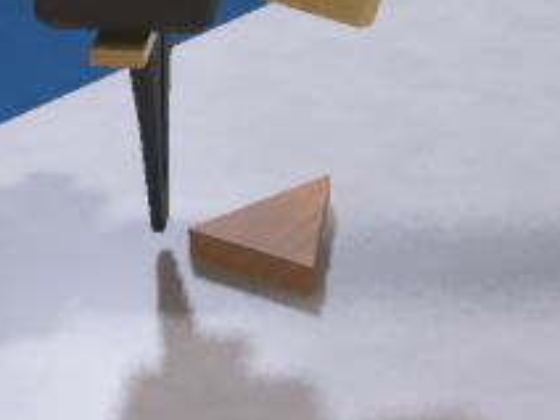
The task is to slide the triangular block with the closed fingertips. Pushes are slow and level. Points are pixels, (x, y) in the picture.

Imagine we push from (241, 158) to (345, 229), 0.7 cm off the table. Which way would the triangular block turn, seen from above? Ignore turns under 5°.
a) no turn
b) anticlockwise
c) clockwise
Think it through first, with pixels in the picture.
In the picture, it goes mostly right.
The center of mass is at (277, 235).
The push's line passes above the center of mass.
Pushing right, above the center of mass, turns it clockwise.
Answer: c
